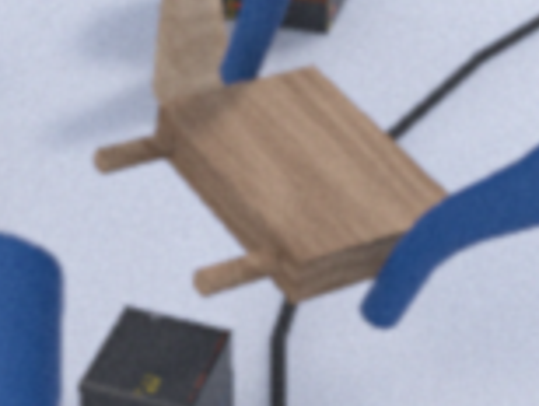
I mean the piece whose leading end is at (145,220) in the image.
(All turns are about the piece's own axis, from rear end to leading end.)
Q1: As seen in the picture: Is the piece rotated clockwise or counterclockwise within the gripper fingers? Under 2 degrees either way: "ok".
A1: counterclockwise

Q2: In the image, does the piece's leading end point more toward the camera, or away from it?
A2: toward
